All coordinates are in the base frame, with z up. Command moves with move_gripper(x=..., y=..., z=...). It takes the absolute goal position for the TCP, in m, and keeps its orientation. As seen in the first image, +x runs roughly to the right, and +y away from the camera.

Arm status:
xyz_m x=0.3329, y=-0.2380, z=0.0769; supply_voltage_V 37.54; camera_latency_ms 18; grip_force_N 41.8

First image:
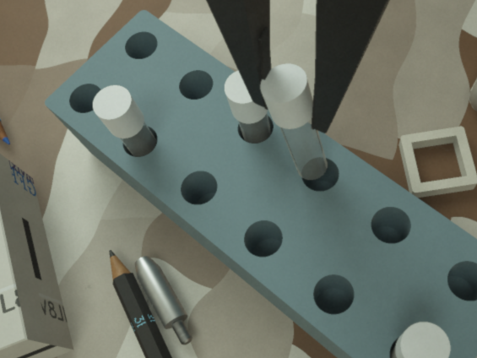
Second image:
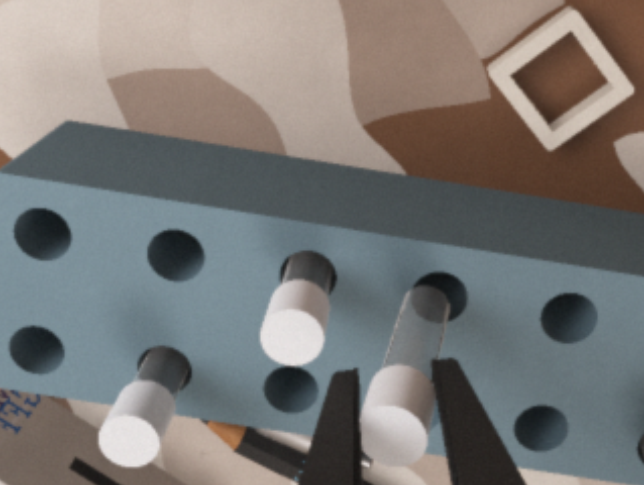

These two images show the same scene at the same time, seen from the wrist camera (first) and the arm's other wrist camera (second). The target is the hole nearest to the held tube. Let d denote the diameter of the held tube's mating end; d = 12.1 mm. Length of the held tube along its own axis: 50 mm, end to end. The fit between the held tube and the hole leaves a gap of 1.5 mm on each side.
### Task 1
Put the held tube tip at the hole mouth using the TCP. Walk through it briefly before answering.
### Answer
Now at x=0.3329, y=-0.2380, z=0.0769
Move by x=0.0029, y=-0.0014, z=-0.0030
x: 0.3329 + 0.0029 = 0.3358
y: -0.2380 - 0.0014 = -0.2394
z: 0.0769 - 0.0030 = 0.0739
Answer: move_gripper(x=0.3358, y=-0.2394, z=0.0739)
